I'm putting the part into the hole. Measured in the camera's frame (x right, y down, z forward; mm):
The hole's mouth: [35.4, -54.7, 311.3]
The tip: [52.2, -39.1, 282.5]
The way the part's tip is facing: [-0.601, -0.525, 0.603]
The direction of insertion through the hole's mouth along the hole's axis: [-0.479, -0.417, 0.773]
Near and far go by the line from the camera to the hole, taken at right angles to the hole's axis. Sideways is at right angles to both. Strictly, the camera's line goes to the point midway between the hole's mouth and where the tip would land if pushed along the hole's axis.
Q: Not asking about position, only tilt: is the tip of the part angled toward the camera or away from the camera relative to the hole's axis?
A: Toward
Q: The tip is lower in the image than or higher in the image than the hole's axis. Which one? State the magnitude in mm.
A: Lower, 0.5 mm
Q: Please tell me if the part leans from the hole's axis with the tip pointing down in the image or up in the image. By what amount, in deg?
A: Up, 4.4°
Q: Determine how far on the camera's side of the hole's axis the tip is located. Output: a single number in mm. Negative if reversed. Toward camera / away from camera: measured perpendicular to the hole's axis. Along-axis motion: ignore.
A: +0.8
